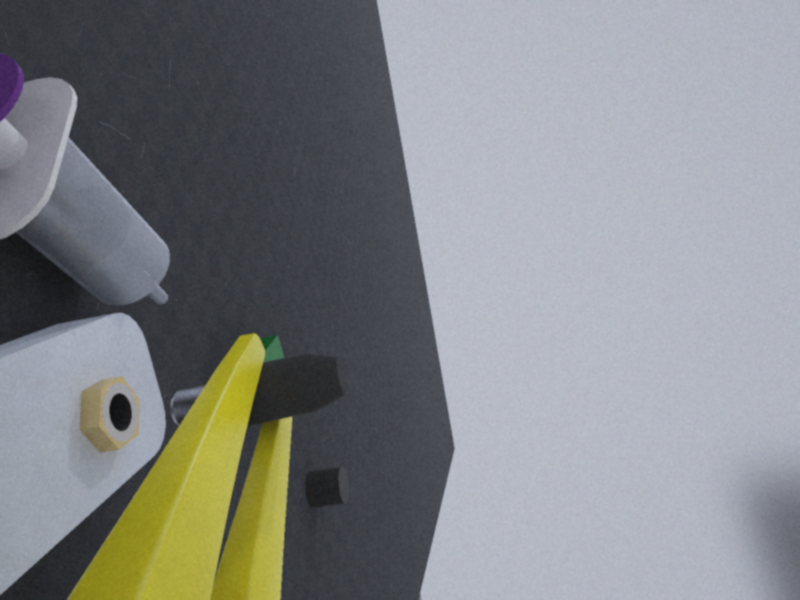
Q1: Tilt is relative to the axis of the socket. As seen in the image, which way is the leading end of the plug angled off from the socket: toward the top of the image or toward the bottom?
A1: bottom

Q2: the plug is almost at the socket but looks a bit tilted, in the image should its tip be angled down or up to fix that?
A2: its tip should be angled up.

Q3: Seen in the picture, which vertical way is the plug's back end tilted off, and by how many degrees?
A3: Up, 2.9°

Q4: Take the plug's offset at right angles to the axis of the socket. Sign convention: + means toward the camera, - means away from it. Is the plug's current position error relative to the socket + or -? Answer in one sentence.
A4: The error is +.

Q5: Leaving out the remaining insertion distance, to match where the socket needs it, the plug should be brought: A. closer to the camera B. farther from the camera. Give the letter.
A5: B

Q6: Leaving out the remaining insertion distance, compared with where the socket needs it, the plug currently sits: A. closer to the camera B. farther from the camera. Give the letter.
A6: A

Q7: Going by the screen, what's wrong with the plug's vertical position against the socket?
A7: It's low

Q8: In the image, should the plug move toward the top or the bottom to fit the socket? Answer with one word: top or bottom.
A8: top

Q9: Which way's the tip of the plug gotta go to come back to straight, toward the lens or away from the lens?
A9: Away
